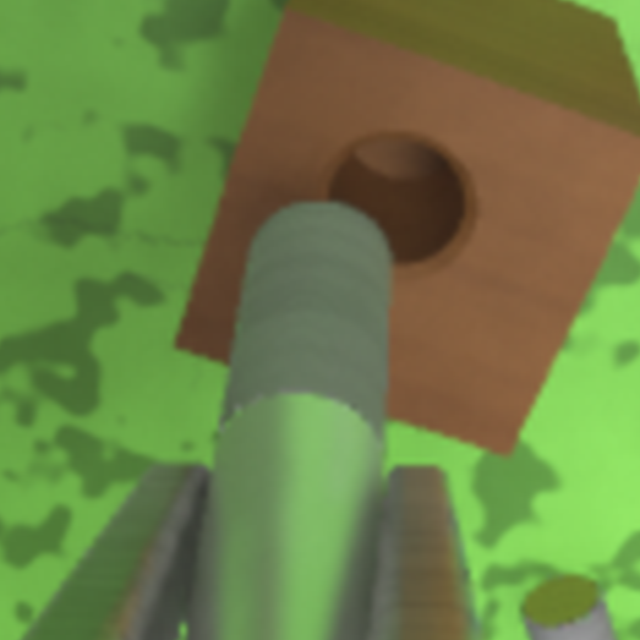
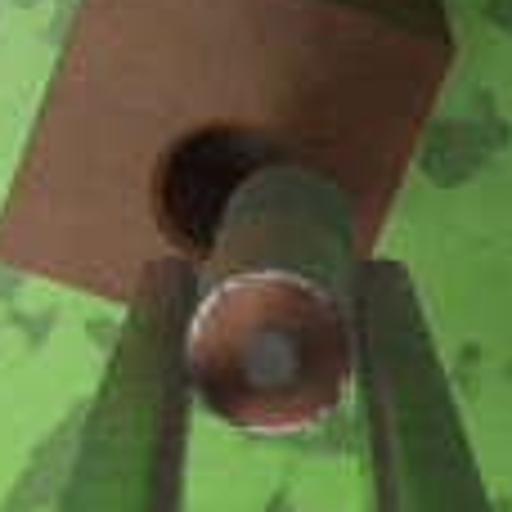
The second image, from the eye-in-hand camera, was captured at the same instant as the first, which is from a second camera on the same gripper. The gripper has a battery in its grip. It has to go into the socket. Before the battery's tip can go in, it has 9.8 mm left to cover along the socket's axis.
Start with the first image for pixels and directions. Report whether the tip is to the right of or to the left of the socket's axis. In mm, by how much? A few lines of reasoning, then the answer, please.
Tip at [320, 259], socket at [395, 207]
Gap along the axis ≈ 9.8 mm
Pushed straight in, it lands at [331, 208]
Its miss has a component of 63.2 px to the left
Scale that way ≈ 12.55 px/mm
Offset = 63.2 / 12.55 = 5.0 mm
Final answer: 5.0 mm left
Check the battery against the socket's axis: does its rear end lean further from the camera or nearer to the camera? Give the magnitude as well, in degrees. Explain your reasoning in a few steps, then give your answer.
If it were straight, the battery would be seen about 25° from end-on
It's seen about 32° from end-on
Its rear end leans 32 - 25 = 7° further from the camera, so its tip points nearer to the camera
Final answer: 7° further
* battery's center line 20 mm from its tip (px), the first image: [302, 429]
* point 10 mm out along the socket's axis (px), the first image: [389, 260]
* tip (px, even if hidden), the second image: [287, 227]
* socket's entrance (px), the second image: [227, 193]
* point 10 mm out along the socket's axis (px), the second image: [224, 228]
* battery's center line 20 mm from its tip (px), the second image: [280, 276]
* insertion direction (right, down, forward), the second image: [-0.05, -0.28, 0.96]
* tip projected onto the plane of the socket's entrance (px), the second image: [287, 192]
